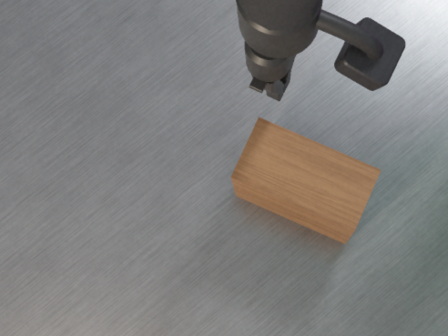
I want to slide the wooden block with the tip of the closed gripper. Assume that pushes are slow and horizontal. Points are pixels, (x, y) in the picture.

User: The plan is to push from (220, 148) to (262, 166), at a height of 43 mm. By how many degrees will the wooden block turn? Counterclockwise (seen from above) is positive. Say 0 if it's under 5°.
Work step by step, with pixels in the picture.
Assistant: In the picture, it goes mostly right.
The center of mass is at (304, 183).
The push's line passes through the center of mass.
Pushing right, through the center of mass, slides it with almost no turn.
Answer: 0
